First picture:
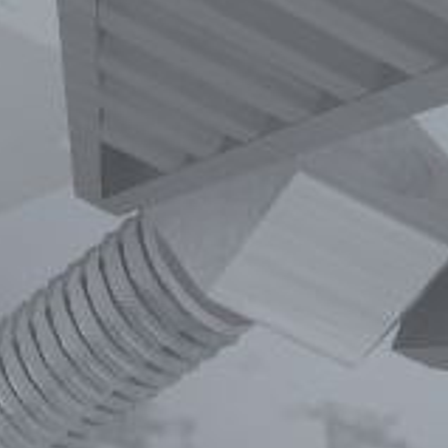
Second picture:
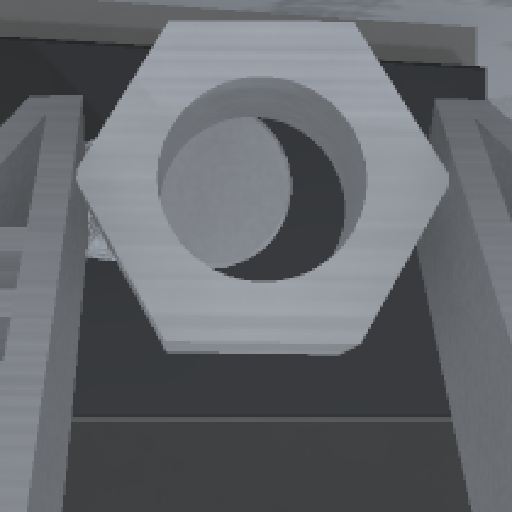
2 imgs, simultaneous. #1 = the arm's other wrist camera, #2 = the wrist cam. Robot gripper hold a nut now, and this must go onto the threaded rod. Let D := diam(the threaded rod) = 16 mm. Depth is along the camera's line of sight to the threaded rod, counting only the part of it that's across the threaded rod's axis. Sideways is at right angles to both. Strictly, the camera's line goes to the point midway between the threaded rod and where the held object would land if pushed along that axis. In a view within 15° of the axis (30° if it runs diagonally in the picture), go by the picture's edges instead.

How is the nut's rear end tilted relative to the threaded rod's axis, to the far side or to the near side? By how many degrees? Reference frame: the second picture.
near side, 13°
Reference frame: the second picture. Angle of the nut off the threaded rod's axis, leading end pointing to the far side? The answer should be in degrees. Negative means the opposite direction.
13
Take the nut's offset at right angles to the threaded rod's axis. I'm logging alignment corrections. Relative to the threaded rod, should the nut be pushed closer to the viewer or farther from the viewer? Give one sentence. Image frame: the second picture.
It should be pushed closer to the viewer.
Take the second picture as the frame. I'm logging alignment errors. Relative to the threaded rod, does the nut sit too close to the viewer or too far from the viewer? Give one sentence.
It sits too far from the viewer.
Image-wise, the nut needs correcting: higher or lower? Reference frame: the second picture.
Higher
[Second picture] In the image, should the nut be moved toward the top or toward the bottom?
Top
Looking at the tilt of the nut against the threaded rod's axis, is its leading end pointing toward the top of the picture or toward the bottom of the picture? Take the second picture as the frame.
down
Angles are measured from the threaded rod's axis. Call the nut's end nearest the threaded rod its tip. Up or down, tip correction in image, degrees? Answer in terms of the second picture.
Up 10°
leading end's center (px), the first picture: [265, 256]
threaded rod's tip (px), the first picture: [206, 260]
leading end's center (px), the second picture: [252, 206]
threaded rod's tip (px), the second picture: [213, 184]
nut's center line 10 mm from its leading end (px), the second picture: [259, 185]
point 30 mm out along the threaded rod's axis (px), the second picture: [329, 167]
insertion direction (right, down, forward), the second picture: [-0.22, 0.08, 0.97]
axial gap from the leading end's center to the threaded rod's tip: 5.4 mm
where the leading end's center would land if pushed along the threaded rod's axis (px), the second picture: [235, 208]
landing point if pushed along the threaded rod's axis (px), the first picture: [221, 287]
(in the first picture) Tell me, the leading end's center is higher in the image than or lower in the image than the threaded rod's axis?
lower
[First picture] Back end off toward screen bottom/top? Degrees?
Toward screen top, 16°
